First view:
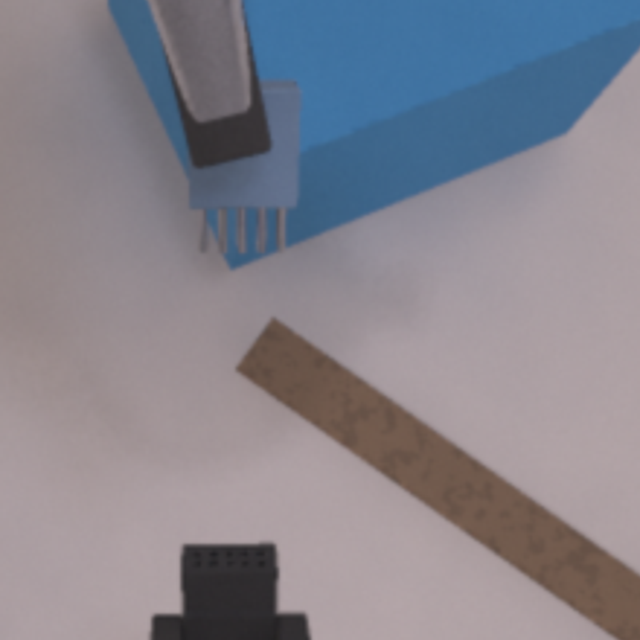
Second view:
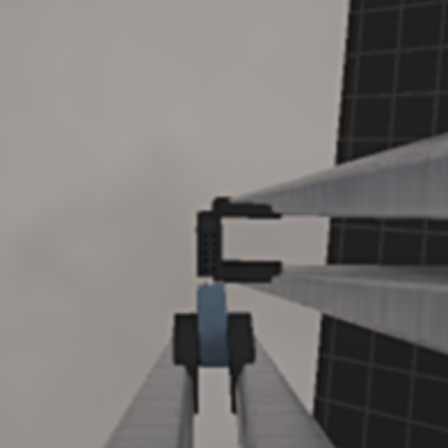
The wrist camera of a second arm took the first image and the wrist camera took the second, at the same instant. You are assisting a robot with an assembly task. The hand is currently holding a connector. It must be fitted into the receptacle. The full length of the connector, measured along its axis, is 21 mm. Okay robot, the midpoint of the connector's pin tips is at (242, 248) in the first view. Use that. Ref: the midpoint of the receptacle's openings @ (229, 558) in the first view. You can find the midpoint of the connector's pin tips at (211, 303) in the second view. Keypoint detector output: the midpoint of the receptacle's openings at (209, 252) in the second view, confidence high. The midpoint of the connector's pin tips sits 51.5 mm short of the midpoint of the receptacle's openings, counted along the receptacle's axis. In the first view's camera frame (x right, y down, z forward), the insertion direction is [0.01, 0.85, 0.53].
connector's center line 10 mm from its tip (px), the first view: (242, 172)
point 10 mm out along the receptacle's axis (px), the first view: (229, 506)
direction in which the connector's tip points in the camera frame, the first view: [0.01, 0.85, 0.53]
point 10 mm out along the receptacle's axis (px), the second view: (210, 261)
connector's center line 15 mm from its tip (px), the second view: (212, 327)
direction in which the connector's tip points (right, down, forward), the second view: [0.00, -0.20, 0.98]
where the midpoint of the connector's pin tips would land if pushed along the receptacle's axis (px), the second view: (209, 246)
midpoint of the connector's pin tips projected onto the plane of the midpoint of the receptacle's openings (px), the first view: (241, 558)
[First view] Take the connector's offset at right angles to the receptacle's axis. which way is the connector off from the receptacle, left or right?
right
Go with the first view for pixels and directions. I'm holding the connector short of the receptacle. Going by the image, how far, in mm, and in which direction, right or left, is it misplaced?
2 mm, right
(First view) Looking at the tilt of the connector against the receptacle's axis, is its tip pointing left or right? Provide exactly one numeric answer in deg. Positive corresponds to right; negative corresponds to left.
0
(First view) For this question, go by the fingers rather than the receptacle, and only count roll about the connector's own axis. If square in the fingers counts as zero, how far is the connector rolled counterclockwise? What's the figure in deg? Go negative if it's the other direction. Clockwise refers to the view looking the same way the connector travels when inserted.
1
